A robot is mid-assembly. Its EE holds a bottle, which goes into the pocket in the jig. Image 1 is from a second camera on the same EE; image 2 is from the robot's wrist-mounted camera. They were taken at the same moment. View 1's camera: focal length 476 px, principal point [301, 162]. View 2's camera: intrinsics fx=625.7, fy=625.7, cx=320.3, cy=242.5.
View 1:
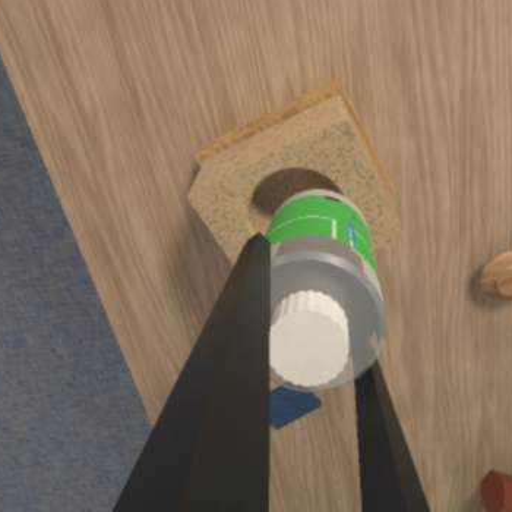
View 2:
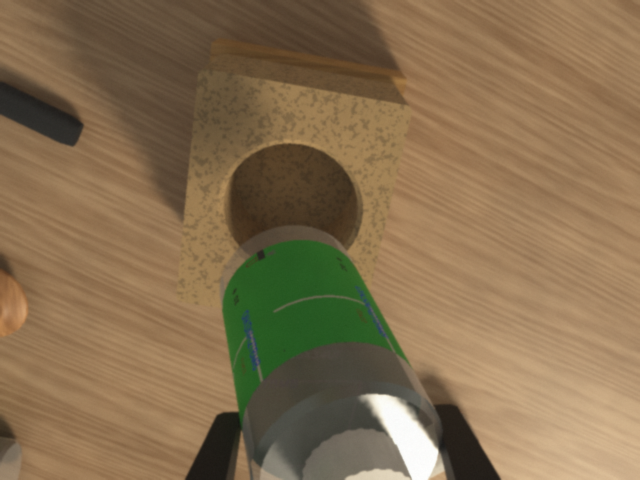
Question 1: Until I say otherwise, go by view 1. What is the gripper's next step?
Swing the bottle's back end 3.8° to the right and 13.3° away from the viewer, pivoting on its leading end. Move the bottle 0.0111 m to the left and 0.0082 m away from the viewer. Then guide it straight in.
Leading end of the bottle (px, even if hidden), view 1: [318, 236]
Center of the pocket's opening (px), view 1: [296, 214]
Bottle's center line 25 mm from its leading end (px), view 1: [316, 256]
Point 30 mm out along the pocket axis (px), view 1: [296, 244]
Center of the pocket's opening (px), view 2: [290, 210]
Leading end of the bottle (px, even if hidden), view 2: [287, 284]
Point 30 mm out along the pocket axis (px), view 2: [286, 240]
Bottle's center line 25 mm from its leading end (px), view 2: [301, 324]
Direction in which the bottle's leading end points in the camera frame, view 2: [-0.23, -0.46, 0.86]
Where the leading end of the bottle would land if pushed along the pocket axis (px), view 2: [291, 242]
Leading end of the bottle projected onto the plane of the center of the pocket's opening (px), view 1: [316, 200]
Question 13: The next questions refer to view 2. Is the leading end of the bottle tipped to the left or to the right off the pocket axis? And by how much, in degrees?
13.5° left
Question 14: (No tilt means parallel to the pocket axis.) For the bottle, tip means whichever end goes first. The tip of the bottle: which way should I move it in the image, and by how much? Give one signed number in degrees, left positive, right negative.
-13.5°
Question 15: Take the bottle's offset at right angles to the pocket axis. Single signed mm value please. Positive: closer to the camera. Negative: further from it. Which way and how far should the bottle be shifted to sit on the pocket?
13.6
